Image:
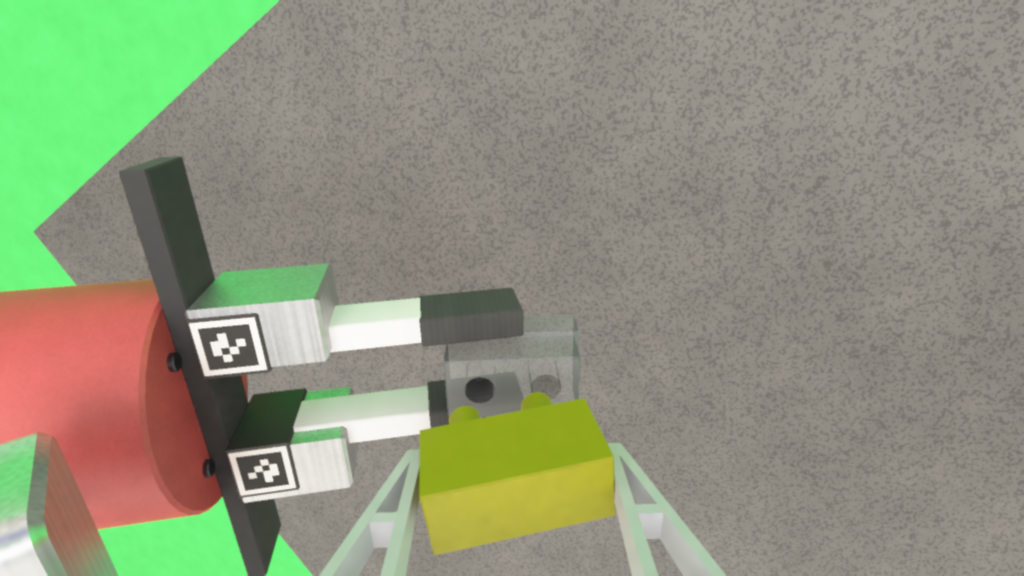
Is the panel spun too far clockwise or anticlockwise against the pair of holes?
anticlockwise
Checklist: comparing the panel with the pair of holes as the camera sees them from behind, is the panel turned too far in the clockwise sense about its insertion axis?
No
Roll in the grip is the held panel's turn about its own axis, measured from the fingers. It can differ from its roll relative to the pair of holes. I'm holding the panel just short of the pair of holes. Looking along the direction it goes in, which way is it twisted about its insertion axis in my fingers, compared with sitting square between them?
Counterclockwise
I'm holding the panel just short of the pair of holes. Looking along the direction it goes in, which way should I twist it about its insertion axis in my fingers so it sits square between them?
Clockwise
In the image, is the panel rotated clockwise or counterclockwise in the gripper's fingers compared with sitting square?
counterclockwise
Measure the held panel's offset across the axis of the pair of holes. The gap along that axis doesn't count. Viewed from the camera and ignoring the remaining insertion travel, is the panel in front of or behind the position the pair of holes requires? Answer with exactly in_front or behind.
in_front
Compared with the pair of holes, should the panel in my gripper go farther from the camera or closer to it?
It should go farther from the camera.
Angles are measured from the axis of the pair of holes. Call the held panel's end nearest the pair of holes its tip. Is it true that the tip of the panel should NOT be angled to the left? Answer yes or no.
yes
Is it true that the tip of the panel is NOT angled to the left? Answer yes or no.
no
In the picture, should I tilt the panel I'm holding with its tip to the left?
No
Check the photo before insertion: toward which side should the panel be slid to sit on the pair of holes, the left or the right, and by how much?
The right, 3.6 mm
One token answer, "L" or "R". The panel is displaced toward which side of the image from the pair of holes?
L
